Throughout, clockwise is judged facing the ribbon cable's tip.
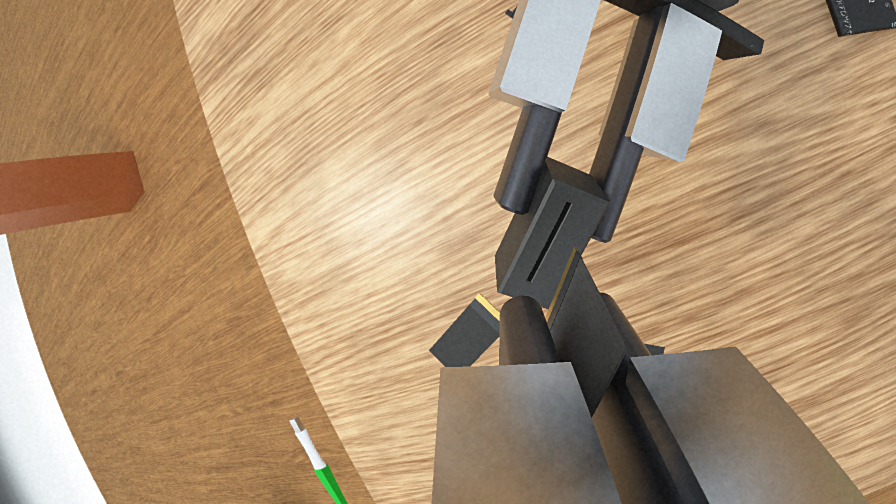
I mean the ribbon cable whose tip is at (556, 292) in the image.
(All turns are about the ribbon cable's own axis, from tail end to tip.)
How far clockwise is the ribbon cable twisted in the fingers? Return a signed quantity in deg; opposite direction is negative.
-19
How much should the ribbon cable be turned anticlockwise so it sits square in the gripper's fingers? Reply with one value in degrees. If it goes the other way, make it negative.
-19
